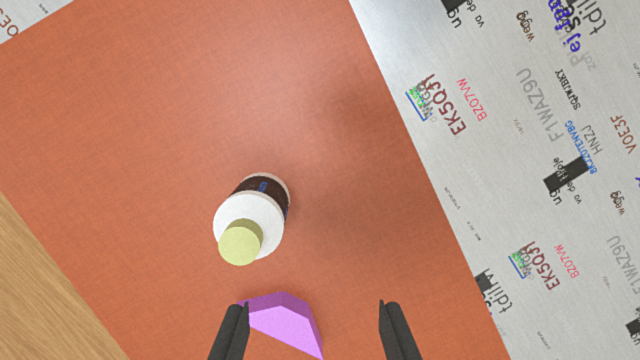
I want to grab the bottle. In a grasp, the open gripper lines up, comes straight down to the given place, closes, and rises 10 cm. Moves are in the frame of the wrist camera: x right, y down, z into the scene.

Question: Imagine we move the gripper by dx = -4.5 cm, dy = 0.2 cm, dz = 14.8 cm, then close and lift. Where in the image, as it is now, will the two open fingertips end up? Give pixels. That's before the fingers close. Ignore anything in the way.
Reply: (229, 243) and (287, 242)

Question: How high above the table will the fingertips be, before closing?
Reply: 8.2 cm

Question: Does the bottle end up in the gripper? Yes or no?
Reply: No

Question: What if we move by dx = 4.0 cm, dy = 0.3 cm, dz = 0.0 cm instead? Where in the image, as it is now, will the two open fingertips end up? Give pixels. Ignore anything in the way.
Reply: (368, 326) and (496, 324)

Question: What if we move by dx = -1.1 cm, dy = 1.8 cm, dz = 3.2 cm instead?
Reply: (239, 328) and (341, 327)

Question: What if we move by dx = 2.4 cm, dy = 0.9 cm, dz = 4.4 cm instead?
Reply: (320, 298) and (414, 296)

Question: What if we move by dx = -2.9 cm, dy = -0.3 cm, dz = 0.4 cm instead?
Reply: (169, 304) and (294, 302)

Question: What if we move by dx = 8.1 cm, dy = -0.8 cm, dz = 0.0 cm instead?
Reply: (488, 293) and (615, 291)

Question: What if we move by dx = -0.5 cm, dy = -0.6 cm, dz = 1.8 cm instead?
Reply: (247, 283) and (359, 282)
